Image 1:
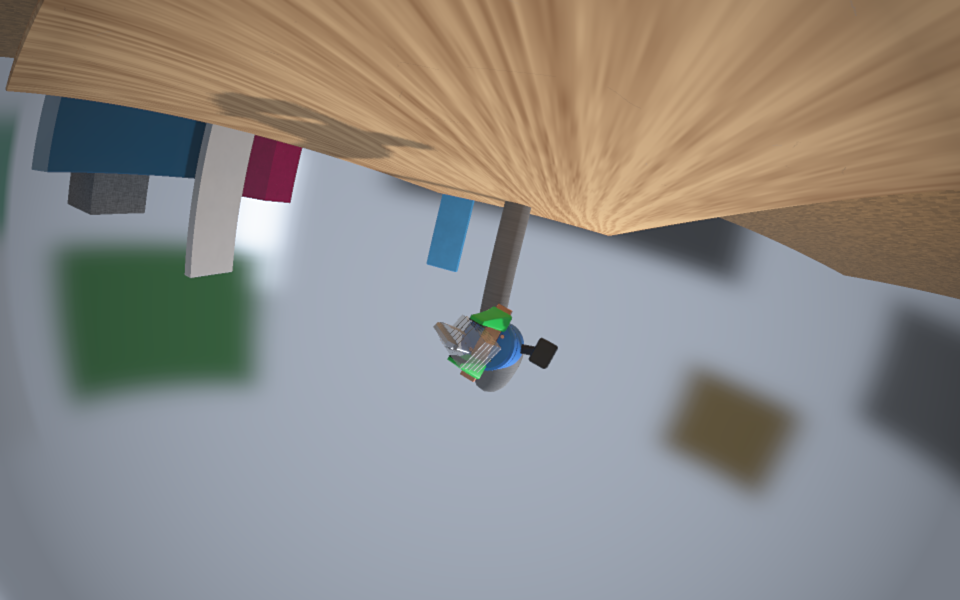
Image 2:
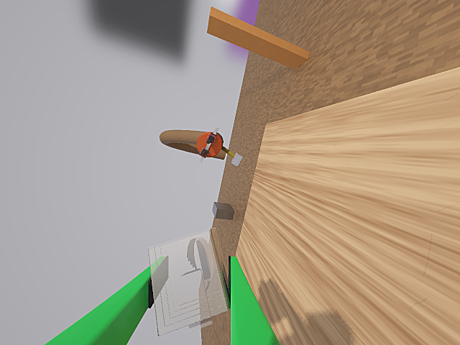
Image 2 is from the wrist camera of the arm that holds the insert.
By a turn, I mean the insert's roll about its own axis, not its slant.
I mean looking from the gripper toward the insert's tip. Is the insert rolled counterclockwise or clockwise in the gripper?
counterclockwise
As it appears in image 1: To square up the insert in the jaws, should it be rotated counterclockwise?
yes
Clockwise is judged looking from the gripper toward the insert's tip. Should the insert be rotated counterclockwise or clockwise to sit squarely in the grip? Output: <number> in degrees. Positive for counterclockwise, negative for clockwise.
-17
